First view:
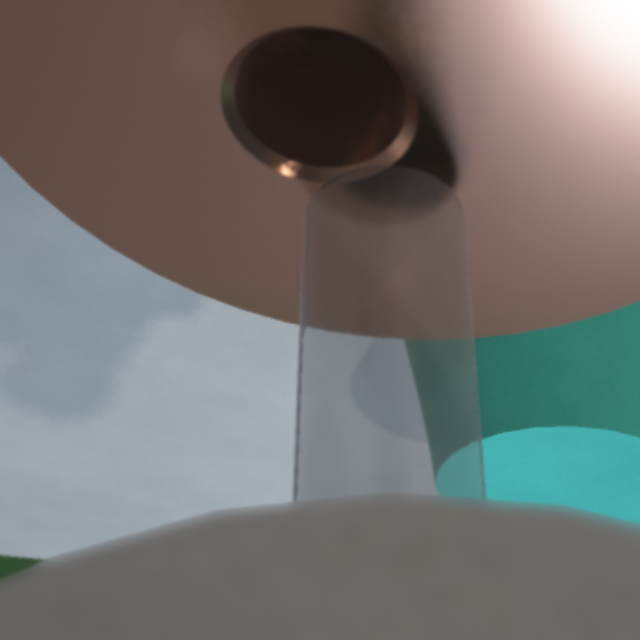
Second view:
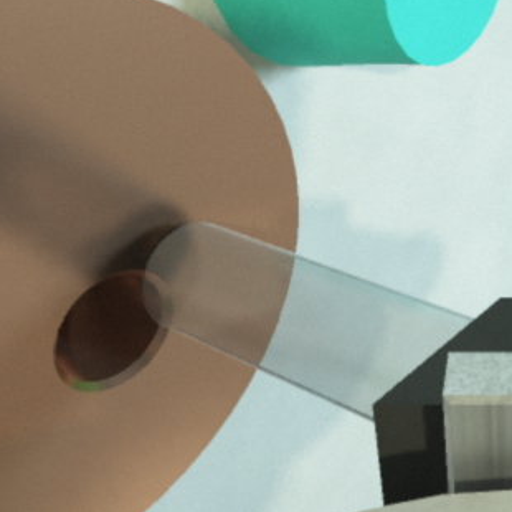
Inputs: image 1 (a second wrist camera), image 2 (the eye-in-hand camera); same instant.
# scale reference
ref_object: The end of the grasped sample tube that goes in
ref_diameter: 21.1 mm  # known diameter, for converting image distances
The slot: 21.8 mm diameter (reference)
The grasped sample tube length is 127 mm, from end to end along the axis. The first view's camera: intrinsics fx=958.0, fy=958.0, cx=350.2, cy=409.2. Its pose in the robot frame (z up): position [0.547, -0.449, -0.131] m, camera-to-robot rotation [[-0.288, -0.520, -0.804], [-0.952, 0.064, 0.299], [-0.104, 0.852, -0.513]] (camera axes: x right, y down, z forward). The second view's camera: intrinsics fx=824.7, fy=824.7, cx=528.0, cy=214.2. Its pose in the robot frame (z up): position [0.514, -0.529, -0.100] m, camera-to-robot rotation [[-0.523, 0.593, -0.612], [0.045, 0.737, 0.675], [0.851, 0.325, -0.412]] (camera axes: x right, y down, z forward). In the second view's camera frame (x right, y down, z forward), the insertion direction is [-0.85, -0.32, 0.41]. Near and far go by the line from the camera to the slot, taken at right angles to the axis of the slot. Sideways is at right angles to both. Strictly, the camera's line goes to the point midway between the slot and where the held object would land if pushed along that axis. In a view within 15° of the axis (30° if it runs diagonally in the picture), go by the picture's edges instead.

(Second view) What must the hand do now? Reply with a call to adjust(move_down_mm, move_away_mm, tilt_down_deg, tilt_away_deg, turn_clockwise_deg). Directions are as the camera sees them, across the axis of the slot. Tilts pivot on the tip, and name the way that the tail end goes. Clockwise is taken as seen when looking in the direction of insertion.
adjust(15.3, -1.1, 3, 5, 0)
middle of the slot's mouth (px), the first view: (319, 111)
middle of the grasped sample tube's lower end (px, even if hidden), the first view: (383, 219)
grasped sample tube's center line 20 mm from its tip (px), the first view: (386, 343)
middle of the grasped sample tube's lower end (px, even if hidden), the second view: (188, 274)
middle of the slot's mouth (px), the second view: (117, 330)
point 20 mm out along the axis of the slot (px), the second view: (189, 374)
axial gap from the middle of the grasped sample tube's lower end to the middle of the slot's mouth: 5.5 mm
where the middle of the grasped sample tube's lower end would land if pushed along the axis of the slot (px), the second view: (169, 264)
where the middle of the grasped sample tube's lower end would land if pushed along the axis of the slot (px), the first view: (387, 188)

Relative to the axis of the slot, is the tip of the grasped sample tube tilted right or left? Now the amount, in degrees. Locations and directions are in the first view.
left, 6°

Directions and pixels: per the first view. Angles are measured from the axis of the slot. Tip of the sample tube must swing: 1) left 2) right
2
